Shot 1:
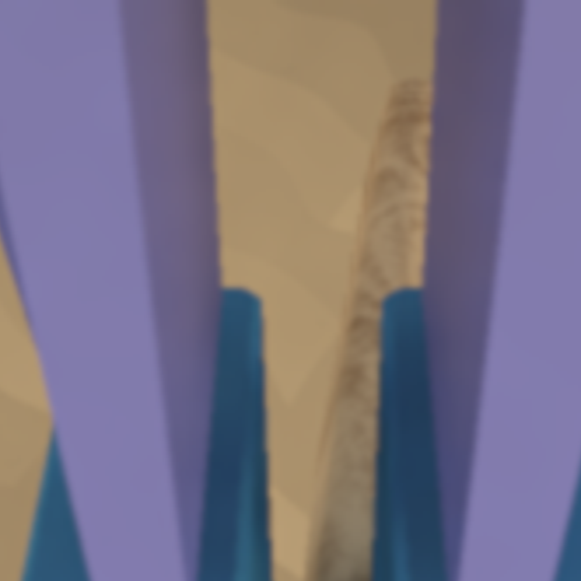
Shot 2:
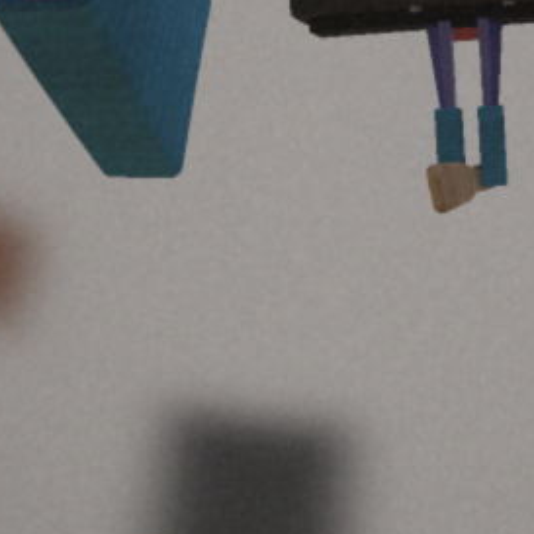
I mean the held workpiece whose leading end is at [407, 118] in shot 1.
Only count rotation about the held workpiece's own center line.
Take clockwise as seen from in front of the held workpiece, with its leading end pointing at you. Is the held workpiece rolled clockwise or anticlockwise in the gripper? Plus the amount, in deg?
11 degrees anticlockwise
